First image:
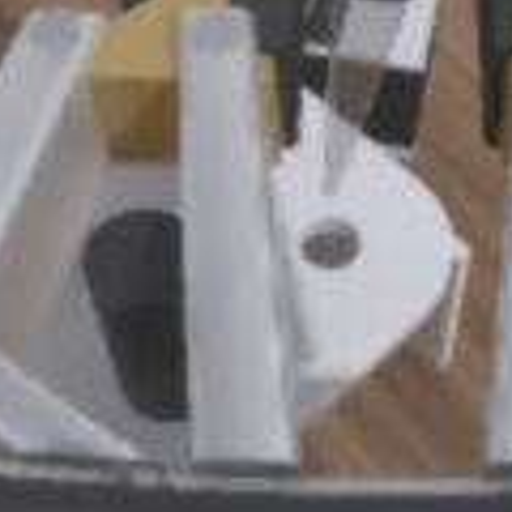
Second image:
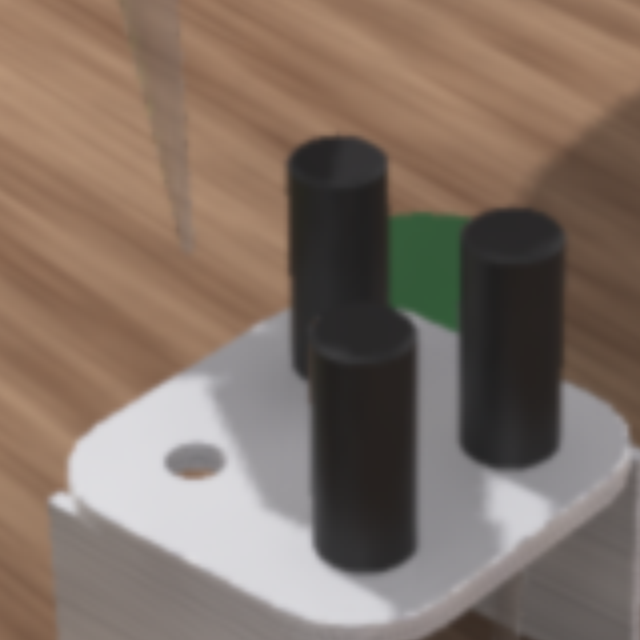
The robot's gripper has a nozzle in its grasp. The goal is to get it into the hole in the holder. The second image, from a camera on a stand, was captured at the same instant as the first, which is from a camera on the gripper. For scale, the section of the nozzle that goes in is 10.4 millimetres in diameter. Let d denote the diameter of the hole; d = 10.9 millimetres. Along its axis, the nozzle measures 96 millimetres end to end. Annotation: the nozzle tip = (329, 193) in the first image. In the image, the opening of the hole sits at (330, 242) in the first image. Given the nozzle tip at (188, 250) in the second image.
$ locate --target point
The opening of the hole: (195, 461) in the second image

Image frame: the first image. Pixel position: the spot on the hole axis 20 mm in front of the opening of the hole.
(331, 182)

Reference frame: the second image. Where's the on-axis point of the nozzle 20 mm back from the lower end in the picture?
(171, 145)

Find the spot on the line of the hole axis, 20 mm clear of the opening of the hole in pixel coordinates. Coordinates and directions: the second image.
(191, 361)

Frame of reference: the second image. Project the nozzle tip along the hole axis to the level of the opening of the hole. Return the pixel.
(195, 423)

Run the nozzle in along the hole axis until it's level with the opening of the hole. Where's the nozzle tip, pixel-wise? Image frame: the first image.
(328, 299)

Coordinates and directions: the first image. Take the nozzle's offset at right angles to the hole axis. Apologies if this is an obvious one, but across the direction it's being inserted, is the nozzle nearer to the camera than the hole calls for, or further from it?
nearer

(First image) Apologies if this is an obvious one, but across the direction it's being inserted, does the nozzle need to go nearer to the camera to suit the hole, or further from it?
further

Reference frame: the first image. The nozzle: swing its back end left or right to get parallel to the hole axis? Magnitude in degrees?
6° left

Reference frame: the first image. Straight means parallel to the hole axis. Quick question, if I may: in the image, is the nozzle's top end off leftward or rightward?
It is off 6° rightward.
